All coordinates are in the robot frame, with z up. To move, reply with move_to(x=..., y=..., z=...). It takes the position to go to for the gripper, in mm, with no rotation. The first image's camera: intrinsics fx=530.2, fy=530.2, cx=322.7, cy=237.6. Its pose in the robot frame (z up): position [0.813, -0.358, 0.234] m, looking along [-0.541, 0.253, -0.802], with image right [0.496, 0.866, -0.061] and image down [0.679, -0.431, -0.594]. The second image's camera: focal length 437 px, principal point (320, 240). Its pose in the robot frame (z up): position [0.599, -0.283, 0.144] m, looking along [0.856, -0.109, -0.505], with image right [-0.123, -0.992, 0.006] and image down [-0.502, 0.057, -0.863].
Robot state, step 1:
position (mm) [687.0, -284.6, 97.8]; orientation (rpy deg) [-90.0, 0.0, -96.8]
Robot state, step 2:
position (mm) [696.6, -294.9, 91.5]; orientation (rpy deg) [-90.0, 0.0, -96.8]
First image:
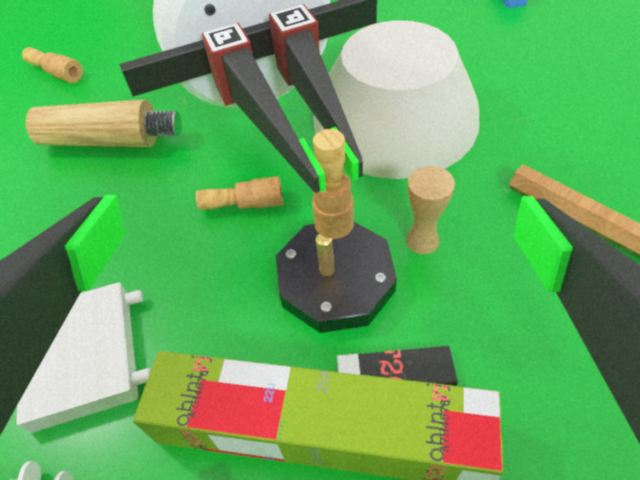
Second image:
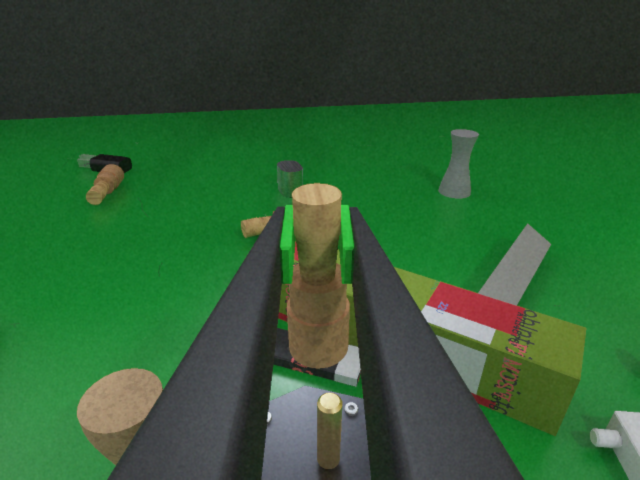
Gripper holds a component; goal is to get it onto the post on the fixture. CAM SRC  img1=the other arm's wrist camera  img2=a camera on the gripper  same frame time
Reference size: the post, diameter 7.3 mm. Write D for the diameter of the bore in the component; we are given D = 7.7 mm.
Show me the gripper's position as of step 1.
[687.0, -284.6, 97.8]

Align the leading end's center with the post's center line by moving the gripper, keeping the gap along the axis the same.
move_to(x=690.2, y=-297.4, z=91.5)

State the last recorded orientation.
[-90.0, 0.0, -96.8]
